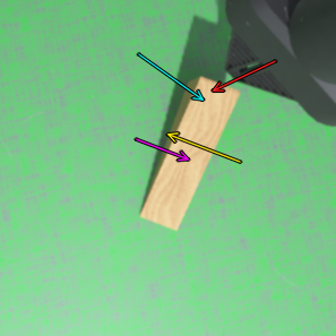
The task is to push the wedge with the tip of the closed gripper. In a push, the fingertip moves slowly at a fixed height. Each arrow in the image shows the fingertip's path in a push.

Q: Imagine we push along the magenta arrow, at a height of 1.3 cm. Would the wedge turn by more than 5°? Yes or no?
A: Yes
